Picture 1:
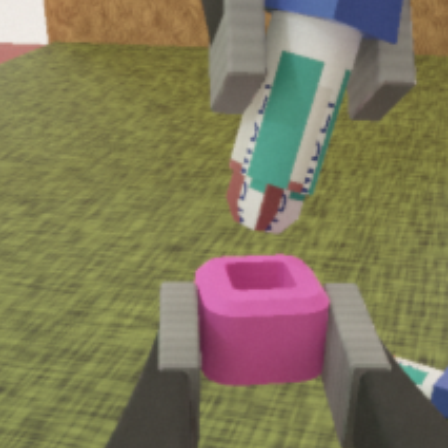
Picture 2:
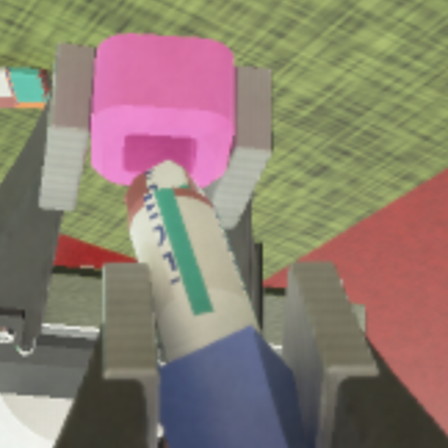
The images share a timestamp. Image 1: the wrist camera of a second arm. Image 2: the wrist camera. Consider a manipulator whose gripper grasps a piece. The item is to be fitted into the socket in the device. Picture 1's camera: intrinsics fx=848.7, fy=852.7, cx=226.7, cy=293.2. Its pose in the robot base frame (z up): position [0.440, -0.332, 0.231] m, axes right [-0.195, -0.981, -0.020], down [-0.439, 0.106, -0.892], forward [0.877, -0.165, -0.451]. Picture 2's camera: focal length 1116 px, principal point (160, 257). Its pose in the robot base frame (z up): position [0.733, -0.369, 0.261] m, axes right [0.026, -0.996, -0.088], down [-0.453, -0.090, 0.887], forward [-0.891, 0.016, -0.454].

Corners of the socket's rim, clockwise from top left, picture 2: (124, 133), (199, 137), (192, 176), (122, 172)
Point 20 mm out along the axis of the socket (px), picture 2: (155, 264)
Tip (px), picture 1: (256, 226)
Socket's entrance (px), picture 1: (259, 275)
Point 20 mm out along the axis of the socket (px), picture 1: (265, 170)
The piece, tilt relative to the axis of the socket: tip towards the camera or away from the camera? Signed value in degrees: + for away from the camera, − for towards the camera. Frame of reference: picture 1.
-13
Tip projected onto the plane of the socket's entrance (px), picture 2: (161, 138)
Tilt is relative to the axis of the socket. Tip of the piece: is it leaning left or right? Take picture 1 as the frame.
Left.
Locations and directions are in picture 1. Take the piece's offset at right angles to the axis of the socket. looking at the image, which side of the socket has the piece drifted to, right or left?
left
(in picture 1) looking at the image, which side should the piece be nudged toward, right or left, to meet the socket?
right
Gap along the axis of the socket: 8 mm
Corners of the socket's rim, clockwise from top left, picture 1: (222, 263), (283, 260), (298, 287), (233, 290)
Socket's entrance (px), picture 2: (159, 155)
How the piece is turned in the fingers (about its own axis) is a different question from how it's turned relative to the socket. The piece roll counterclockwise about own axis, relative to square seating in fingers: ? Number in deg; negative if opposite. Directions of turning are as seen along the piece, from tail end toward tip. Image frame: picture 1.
+27
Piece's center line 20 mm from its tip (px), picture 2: (193, 281)
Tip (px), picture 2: (159, 179)
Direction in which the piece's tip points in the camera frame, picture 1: [-0.27, 0.93, 0.24]
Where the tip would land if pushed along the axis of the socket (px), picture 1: (254, 263)
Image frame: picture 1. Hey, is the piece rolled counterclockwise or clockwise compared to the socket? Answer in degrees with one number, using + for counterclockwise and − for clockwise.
+27
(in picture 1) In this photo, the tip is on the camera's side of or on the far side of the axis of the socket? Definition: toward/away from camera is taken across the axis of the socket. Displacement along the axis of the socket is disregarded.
Far side
